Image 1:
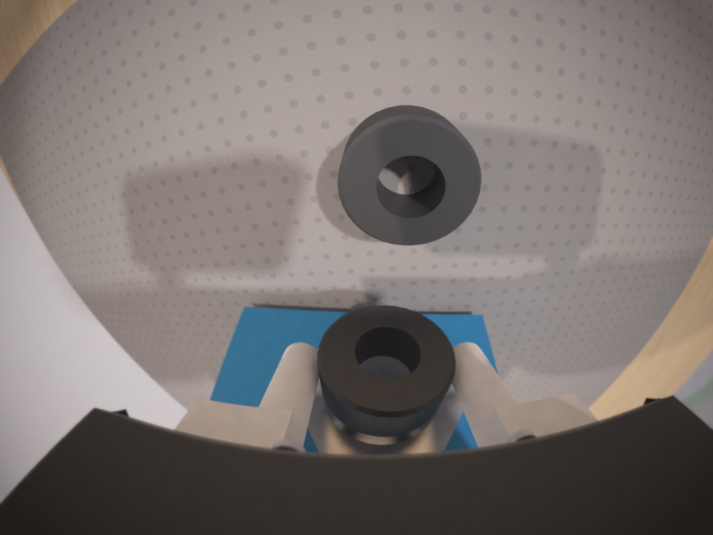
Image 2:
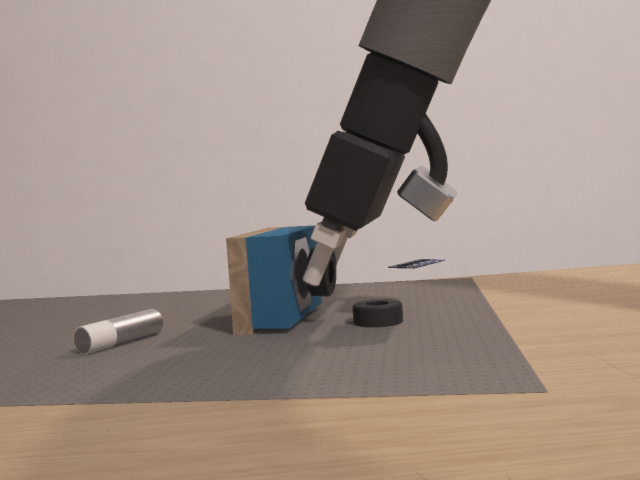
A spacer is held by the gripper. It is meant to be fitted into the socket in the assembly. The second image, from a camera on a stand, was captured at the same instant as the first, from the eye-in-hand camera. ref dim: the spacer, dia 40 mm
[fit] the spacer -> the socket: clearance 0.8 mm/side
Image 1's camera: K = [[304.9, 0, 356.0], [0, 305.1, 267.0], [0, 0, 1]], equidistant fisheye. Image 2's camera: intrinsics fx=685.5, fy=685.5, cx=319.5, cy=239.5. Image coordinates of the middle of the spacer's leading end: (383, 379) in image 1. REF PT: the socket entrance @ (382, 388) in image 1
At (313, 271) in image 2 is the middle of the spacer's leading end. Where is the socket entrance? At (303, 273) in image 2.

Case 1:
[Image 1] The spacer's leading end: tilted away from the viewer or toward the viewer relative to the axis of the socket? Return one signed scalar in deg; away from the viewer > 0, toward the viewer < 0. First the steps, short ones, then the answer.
If it were straight, the spacer would be seen about 29° from end-on
It's seen about 32° from end-on
Its tail end leans 32 - 29 = 3° away from the viewer, so its leading end points toward the viewer
Final answer: -3
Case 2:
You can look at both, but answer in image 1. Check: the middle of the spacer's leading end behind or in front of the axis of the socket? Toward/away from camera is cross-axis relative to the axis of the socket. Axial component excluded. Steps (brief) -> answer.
Image 1: leading end at (383, 379), socket at (382, 388)
Image 2: leading end at (313, 271), socket at (303, 273)
Let g be the gap along the axis, d the offset away from image 1's camera, and s the offset to the right in image 1
s ≈ 0.0 mm
In image 1 it looks 2.9 mm out along the axis: 0.46 g + 0.89 d = 2.9
In image 2 it looks 8.2 mm out along the axis: 0.96 g + 0.01 d - 0.27 s = 8.2
Solving: g = 8.6 mm, d = -1.2 mm
Final answer: In front
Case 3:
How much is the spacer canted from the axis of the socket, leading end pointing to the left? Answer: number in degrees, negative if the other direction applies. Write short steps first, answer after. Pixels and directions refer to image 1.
Leading end at (383, 379)
10 mm back along its center line: (386, 362)
If it were straight, that would be at (385, 363)
The difference has a component of 0.8 px to the right
At about 3.39 px/mm, that's 0.8 / 3.39 = 0.2 mm
Its tail end leans asin(0.2 / 10) = 1° that way, so its leading end points to the left
Final answer: 1
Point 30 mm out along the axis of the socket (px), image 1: (388, 337)
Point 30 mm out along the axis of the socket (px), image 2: (338, 272)
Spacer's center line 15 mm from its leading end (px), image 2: (330, 271)
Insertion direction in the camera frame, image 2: [-0.97, 0.04, 0.24]
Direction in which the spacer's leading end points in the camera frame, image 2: [-0.96, 0.00, 0.26]
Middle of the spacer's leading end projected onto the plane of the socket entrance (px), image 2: (303, 272)
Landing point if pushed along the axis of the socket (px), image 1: (381, 391)
